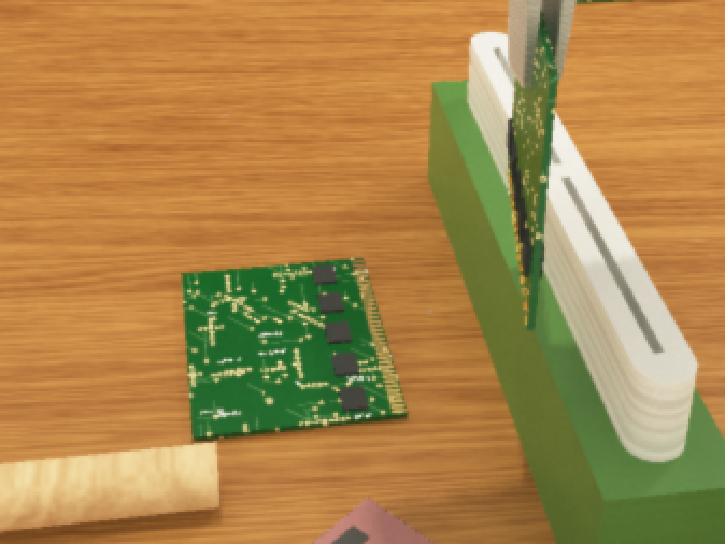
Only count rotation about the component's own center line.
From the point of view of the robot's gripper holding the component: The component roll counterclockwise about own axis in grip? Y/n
no
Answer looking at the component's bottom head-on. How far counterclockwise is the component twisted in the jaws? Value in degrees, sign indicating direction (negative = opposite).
+16.5
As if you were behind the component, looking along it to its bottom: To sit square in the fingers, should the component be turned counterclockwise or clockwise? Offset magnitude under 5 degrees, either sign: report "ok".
counterclockwise
